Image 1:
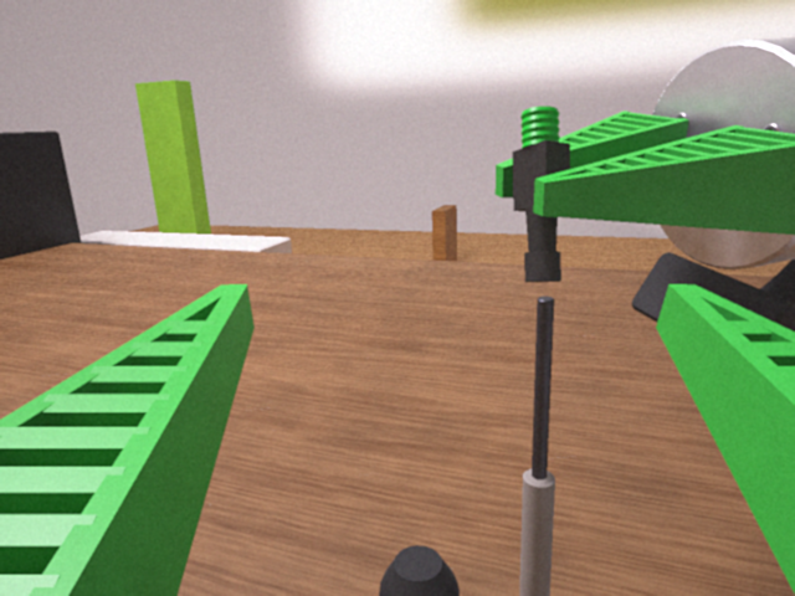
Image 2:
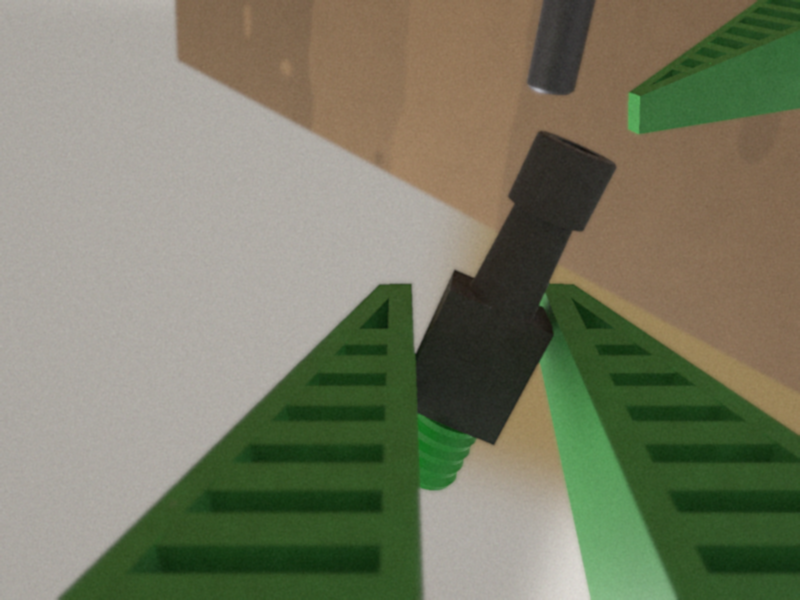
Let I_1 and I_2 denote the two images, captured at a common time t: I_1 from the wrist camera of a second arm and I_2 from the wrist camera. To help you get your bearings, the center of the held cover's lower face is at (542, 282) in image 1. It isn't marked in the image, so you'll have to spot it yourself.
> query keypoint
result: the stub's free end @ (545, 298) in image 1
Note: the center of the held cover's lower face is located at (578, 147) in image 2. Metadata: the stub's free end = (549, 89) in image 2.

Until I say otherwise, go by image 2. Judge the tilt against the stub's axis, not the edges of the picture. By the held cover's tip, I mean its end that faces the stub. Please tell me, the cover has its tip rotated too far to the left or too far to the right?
Too far to the right.

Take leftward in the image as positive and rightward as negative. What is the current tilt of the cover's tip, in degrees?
-13°

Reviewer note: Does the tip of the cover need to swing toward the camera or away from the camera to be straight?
The tip needs to swing 10° toward the camera.

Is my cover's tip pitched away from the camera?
Yes.

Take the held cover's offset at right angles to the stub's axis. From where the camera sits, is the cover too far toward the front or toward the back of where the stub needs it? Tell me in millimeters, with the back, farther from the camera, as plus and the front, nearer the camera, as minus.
+6.5 mm

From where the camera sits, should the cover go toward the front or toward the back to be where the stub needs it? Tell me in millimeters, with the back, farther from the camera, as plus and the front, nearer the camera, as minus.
-6.5 mm

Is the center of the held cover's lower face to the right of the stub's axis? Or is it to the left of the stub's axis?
Right

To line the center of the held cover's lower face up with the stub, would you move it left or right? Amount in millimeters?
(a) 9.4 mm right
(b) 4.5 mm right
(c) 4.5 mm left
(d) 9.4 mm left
c
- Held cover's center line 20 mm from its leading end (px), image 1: (541, 213)
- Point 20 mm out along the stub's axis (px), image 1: (548, 233)
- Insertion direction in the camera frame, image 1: [0.04, 0.96, 0.29]
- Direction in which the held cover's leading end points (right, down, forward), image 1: [0.02, 1.00, 0.01]
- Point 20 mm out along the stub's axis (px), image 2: (513, 256)
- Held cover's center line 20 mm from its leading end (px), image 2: (506, 291)
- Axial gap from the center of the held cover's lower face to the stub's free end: 7.3 mm
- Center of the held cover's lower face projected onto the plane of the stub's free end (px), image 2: (593, 85)
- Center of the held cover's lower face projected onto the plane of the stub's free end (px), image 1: (542, 306)

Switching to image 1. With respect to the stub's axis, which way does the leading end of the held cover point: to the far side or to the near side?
Near side

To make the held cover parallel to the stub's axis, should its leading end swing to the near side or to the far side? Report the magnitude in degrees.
16 degrees to the far side

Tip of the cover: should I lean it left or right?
Left.
